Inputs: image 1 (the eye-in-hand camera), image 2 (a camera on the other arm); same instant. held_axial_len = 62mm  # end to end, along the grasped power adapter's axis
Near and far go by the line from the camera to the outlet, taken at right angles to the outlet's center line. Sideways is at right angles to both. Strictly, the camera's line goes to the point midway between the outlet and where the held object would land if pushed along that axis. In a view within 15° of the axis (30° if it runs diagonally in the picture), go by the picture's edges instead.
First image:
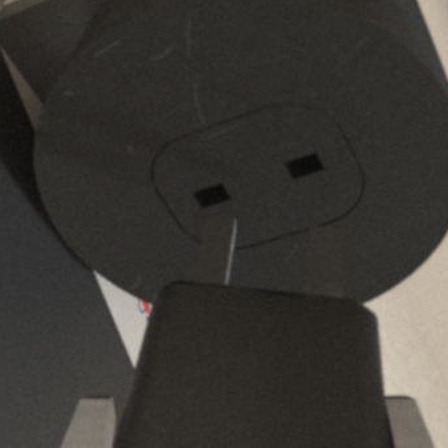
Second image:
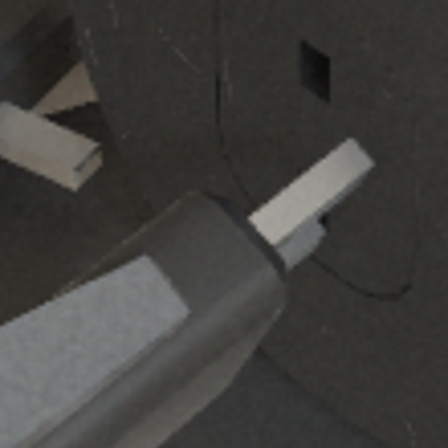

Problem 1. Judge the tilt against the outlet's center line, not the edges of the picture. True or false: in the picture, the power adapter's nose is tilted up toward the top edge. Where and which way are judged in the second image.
True
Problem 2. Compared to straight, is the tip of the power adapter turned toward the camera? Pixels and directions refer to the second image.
Yes
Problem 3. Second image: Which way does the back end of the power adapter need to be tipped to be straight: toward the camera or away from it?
The back end needs to be tipped toward the camera.
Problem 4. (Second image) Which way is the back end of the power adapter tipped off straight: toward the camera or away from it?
The back end is tipped away from the camera.
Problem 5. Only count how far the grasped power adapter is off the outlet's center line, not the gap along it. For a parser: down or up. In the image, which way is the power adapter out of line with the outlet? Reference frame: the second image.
down
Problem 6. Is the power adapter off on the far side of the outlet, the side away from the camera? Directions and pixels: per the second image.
No
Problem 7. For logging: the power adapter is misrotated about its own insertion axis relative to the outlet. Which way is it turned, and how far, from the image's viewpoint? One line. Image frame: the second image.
clockwise 25 degrees
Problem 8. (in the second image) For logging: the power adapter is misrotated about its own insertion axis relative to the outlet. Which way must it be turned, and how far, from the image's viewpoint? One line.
counterclockwise 25 degrees
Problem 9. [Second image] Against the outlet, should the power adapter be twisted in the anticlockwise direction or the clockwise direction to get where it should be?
anticlockwise
